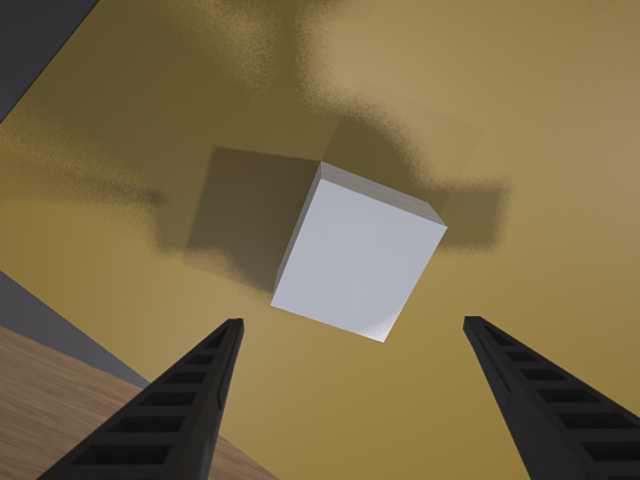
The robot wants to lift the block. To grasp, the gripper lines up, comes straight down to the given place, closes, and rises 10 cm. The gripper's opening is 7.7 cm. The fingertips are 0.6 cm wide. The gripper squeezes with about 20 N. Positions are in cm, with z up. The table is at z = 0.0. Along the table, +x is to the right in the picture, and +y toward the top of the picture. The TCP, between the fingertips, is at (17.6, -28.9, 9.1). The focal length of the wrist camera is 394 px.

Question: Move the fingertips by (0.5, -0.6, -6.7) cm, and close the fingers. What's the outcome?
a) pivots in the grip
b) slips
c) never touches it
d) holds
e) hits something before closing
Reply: d

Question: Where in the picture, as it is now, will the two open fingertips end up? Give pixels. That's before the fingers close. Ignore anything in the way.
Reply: (278, 257) and (428, 255)

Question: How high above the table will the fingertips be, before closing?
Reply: 2.4 cm

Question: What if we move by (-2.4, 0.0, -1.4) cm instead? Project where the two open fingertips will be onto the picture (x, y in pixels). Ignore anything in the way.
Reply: (187, 303) and (387, 301)

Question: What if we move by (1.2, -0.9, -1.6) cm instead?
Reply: (282, 320) and (476, 318)

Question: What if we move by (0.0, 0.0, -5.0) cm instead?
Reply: (263, 261) and (428, 259)

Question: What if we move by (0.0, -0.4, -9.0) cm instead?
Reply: (273, 236) and (409, 234)

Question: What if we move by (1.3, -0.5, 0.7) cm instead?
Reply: (279, 347) and (505, 345)

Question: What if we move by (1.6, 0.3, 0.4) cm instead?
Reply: (287, 325) and (514, 322)

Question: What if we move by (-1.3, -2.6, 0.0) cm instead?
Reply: (214, 382) and (418, 381)
